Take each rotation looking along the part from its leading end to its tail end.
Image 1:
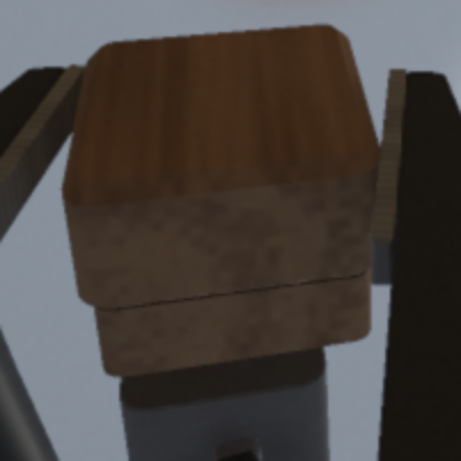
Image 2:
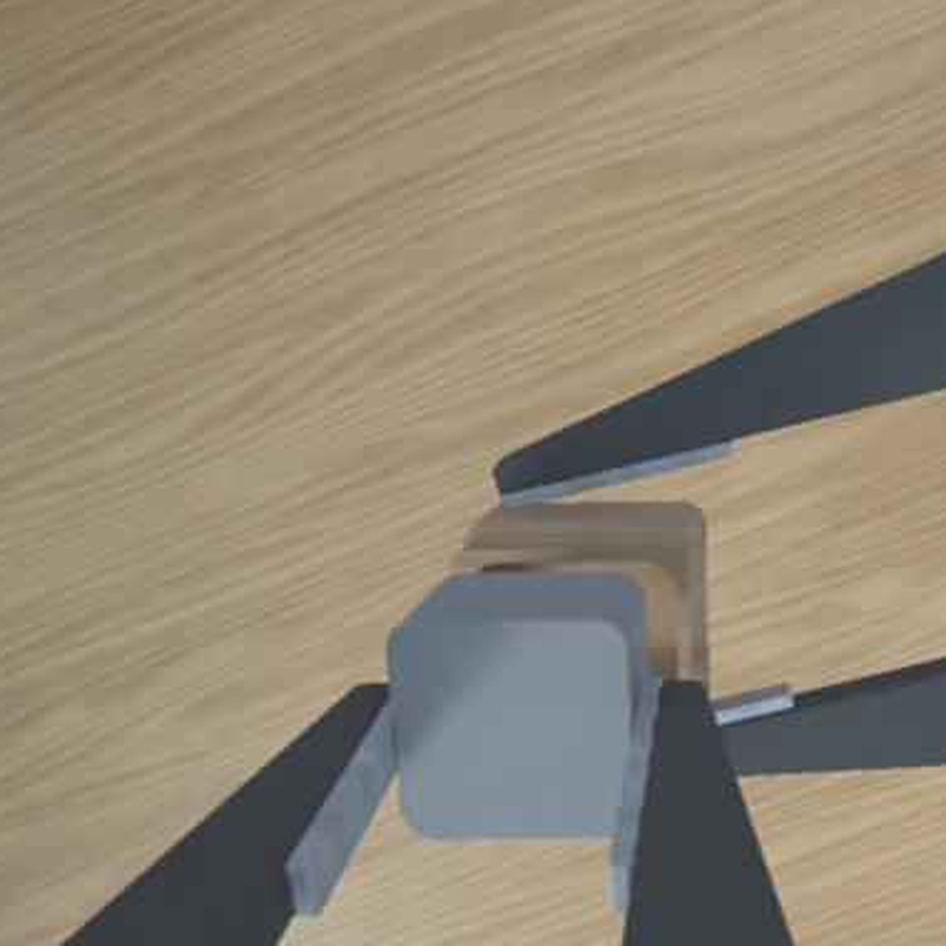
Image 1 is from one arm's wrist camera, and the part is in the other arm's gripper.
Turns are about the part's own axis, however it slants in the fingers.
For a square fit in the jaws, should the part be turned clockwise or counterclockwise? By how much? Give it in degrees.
0°
